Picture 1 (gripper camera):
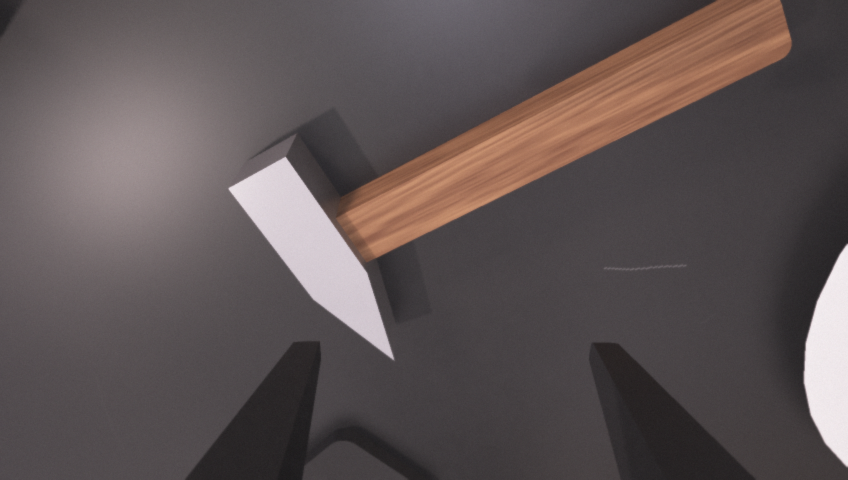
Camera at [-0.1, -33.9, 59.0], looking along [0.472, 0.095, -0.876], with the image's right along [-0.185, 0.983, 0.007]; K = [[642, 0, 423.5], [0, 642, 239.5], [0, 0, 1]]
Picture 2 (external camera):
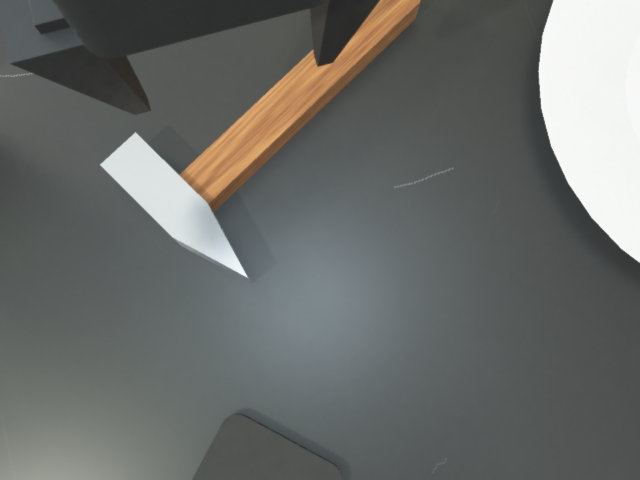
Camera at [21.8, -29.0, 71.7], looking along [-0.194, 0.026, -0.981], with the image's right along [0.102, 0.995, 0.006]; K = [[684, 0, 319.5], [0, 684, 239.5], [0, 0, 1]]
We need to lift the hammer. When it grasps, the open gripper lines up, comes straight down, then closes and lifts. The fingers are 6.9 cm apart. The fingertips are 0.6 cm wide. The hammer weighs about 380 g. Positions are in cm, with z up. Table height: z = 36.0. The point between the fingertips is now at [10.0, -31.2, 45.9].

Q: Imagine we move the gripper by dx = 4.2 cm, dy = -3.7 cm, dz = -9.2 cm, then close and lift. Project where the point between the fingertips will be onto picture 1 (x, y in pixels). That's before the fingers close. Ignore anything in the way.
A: [332, 275]

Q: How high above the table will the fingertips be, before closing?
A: 0.7 cm

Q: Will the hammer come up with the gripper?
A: Yes.

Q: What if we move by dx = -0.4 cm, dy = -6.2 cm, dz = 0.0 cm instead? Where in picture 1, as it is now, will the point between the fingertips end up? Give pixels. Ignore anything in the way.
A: [209, 301]

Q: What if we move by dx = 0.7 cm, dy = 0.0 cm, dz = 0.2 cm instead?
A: [450, 374]

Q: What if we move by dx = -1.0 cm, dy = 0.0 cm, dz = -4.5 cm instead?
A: [454, 232]

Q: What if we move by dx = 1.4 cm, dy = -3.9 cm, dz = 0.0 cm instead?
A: [296, 370]
